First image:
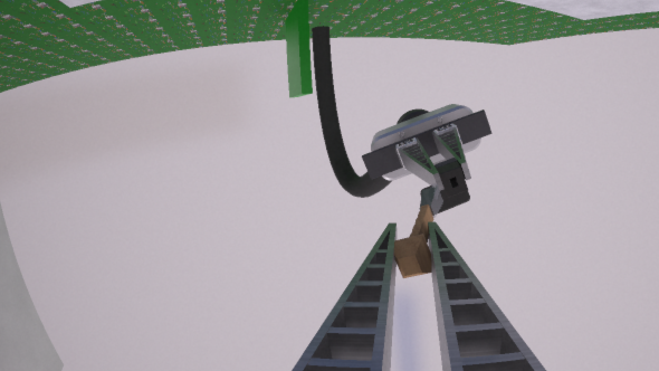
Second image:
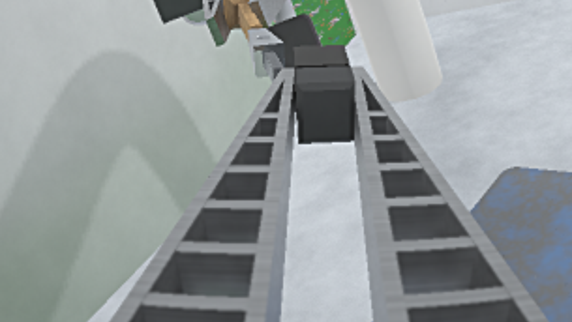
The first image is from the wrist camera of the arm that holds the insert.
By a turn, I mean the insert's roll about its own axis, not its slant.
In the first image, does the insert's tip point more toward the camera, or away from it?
away
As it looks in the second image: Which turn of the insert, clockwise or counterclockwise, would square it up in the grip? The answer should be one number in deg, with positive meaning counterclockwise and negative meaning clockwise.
19
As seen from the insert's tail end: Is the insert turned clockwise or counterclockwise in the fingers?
counterclockwise
